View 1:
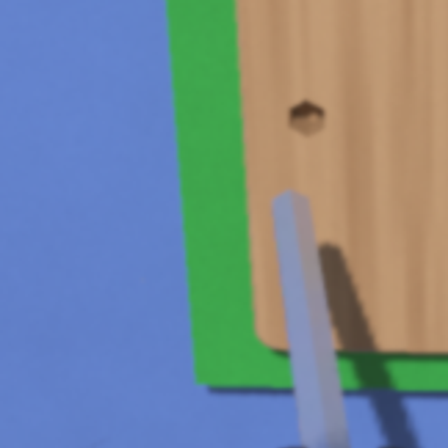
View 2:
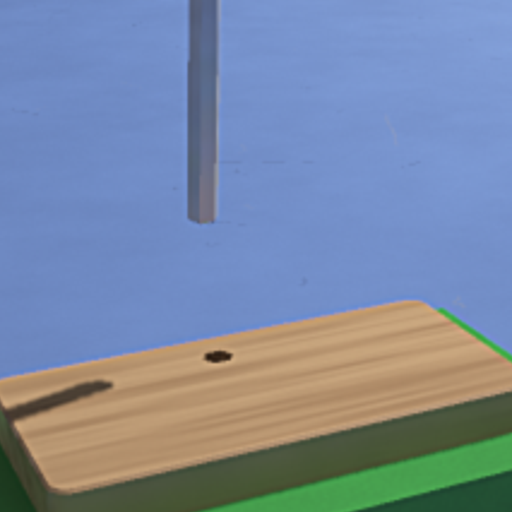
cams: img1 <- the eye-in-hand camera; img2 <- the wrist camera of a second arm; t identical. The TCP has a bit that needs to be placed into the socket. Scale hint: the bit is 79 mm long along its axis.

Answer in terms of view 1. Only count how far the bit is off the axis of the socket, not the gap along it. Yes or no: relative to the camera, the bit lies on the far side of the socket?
Yes

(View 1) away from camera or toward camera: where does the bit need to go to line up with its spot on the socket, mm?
toward camera, 1.2 mm

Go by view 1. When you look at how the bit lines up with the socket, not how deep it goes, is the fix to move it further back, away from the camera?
No

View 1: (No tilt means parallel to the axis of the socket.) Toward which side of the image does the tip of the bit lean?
Left

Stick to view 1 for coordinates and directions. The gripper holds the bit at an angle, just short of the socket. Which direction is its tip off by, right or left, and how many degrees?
Left, 9.8 degrees

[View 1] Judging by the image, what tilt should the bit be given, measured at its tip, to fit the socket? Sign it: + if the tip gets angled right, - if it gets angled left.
9.8°

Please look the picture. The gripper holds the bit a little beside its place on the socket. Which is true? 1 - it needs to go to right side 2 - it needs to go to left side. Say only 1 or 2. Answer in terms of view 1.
2

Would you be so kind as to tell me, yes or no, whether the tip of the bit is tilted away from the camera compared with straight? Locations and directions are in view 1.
Yes

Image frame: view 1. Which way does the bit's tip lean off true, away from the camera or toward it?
Away

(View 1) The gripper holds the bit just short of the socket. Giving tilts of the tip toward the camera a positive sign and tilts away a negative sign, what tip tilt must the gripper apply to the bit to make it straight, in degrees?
+3.1°
